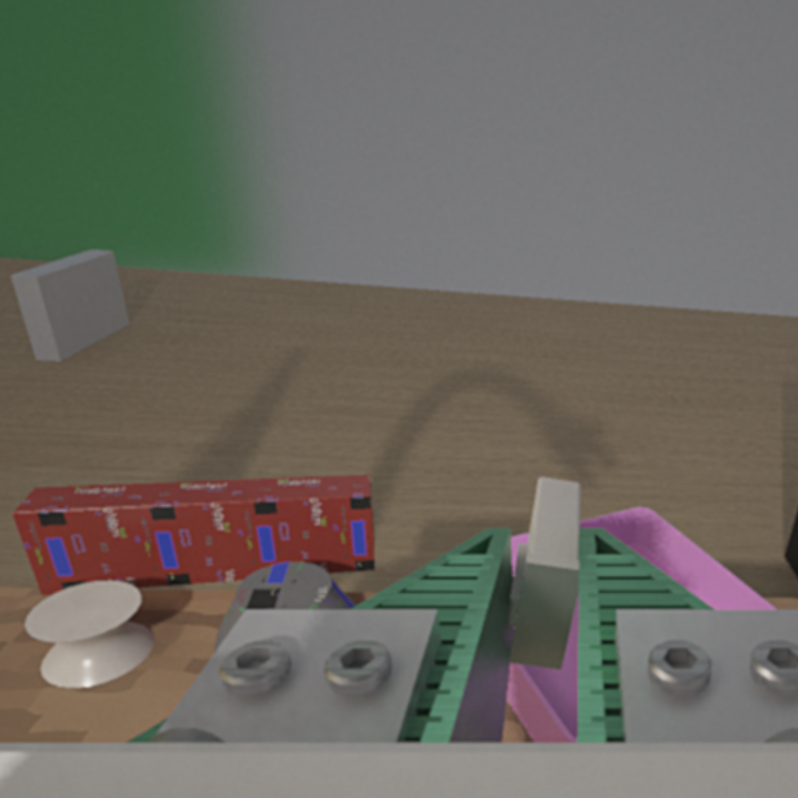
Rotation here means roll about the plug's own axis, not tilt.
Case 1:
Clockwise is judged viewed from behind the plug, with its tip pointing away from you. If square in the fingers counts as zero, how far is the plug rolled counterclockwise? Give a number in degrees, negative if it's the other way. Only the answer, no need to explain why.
-10

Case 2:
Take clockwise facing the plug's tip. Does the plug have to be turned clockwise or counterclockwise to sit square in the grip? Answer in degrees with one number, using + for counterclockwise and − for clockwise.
-10
